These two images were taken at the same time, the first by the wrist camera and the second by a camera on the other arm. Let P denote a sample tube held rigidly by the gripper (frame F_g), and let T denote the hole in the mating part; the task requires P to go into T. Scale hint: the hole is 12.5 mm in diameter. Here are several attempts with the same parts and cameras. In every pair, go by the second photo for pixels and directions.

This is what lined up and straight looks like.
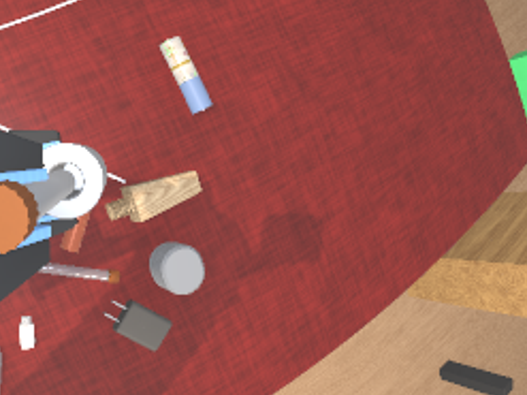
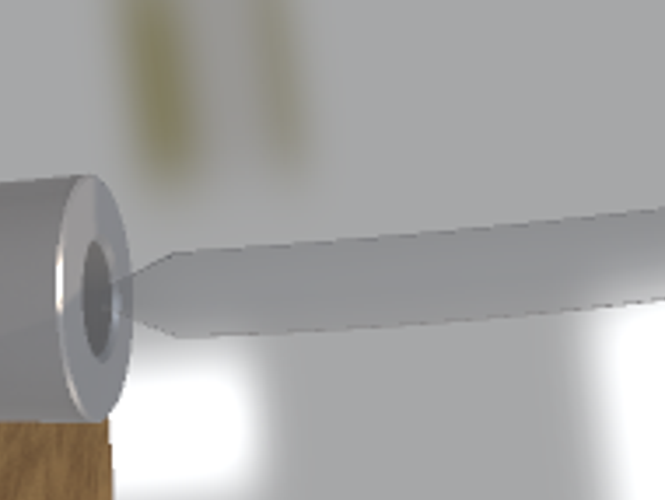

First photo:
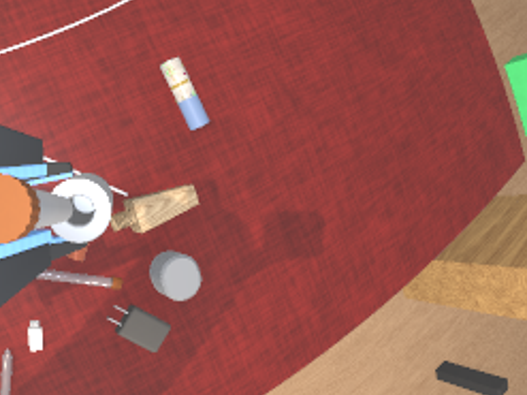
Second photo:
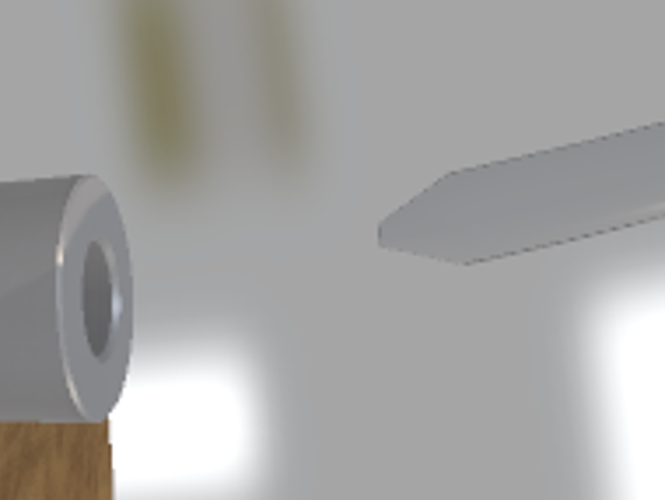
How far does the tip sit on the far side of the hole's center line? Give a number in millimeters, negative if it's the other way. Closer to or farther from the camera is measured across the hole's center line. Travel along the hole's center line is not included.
-2.7
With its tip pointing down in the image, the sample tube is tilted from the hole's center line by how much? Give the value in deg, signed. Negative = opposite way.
6.5
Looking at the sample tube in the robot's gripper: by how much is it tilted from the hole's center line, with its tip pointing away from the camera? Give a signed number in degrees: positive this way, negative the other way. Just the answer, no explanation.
-1.6

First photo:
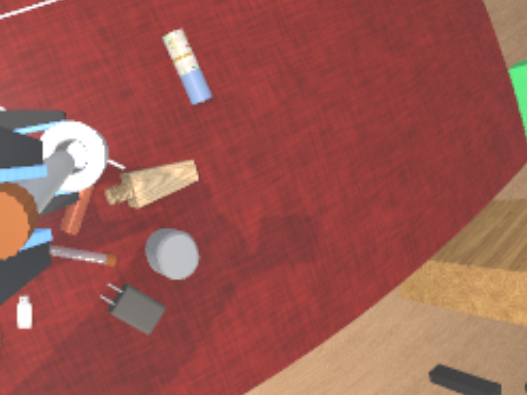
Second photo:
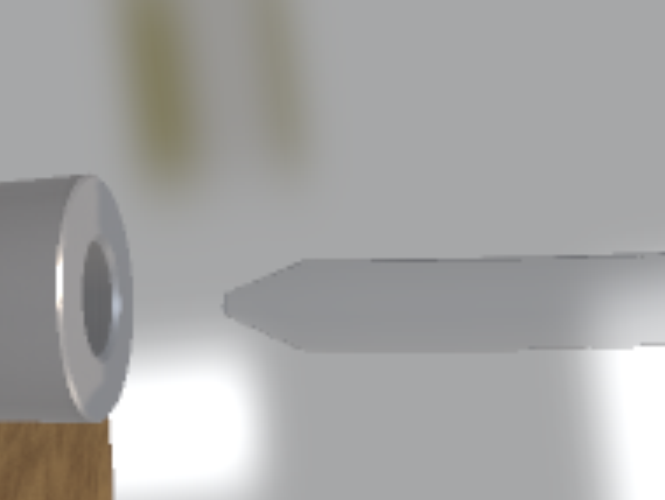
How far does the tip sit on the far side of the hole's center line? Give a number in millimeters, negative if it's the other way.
-0.8
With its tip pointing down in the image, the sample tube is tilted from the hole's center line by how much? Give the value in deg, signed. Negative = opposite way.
-3.8
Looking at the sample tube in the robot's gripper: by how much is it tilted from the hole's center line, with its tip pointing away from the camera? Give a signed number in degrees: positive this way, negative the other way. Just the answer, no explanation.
0.1

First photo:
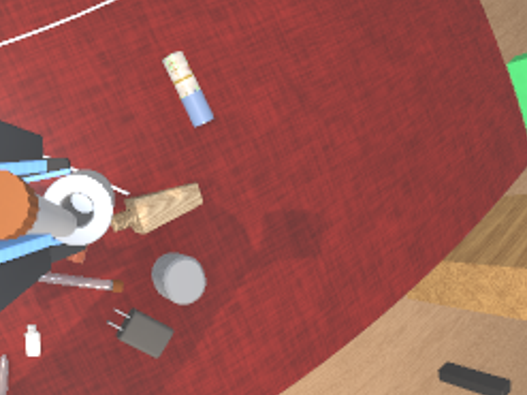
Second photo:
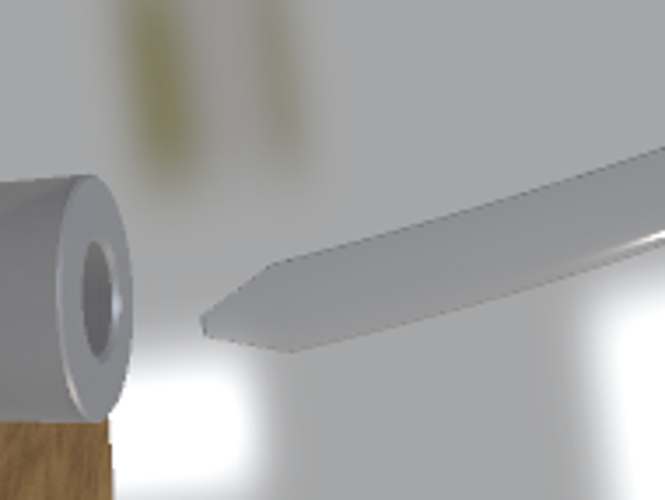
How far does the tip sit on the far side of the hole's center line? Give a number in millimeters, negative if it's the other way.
-2.8
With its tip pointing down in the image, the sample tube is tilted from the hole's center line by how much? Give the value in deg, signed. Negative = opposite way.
10.2
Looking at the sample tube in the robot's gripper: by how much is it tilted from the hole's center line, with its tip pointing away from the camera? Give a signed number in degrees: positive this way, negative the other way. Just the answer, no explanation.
-0.5

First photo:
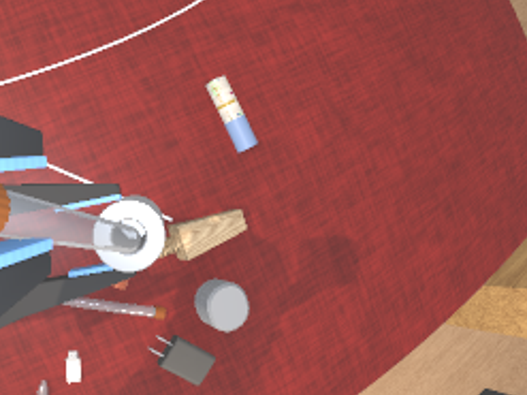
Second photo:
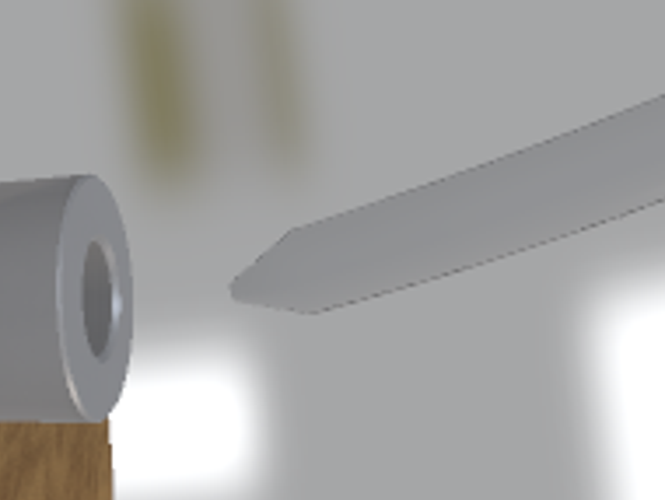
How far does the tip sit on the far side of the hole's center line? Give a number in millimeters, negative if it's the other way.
3.0
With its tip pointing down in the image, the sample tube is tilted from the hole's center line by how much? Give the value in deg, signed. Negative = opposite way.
11.5
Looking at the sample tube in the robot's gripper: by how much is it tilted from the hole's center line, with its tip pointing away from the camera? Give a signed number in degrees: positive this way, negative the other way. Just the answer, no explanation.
13.8

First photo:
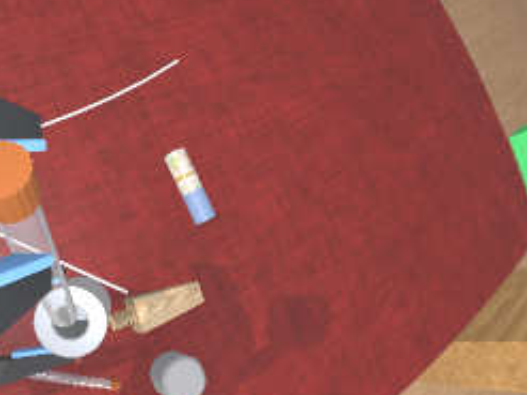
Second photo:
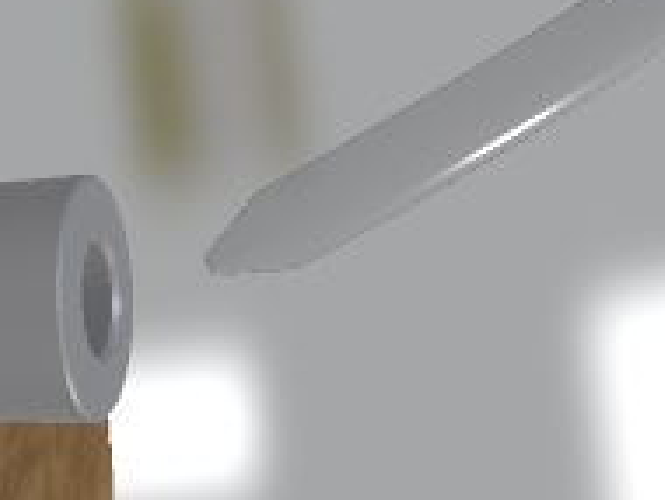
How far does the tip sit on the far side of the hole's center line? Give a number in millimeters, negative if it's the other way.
0.3
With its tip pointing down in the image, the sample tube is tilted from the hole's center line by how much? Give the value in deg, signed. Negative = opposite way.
22.9
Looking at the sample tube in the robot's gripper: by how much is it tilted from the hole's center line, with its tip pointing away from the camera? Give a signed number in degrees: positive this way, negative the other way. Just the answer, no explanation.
-2.0
